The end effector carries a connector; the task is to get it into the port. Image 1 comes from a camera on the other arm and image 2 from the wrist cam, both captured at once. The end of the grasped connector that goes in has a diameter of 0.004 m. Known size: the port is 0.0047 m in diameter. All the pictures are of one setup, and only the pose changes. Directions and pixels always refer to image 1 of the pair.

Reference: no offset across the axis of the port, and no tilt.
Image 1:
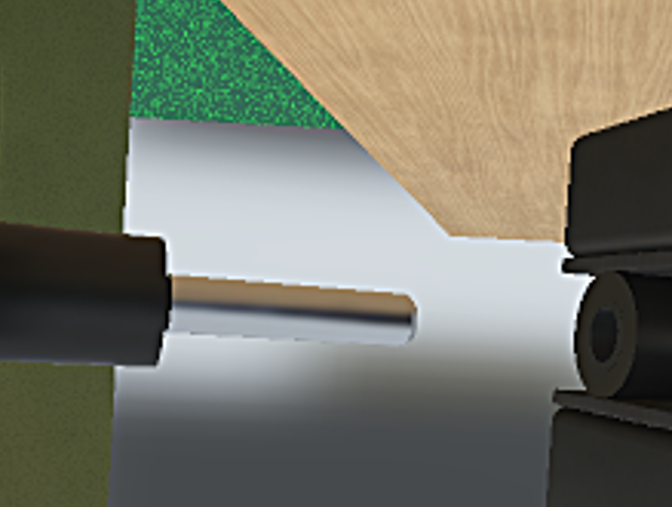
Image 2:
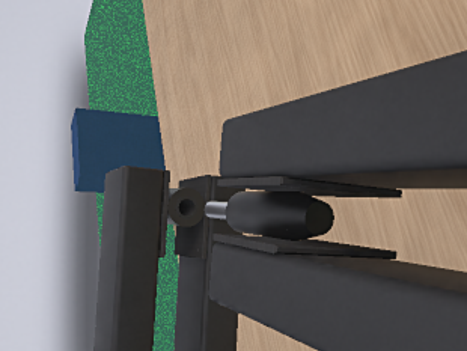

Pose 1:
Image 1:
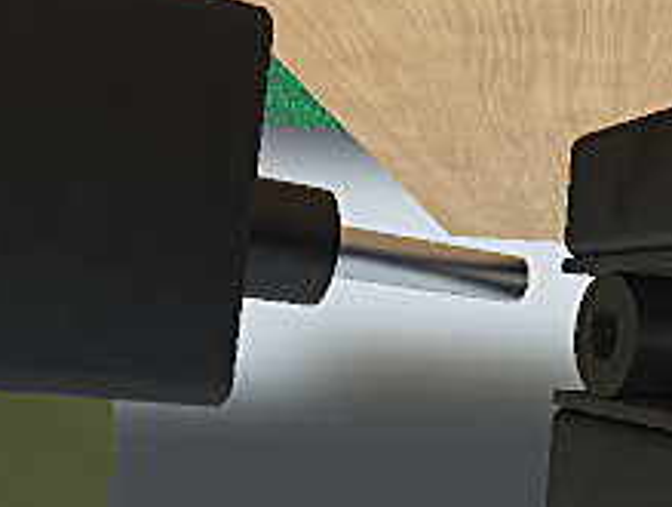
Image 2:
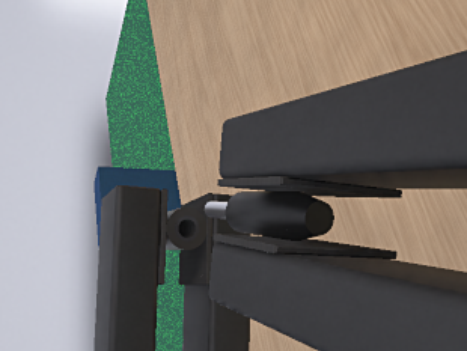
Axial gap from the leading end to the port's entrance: 5.6 mm
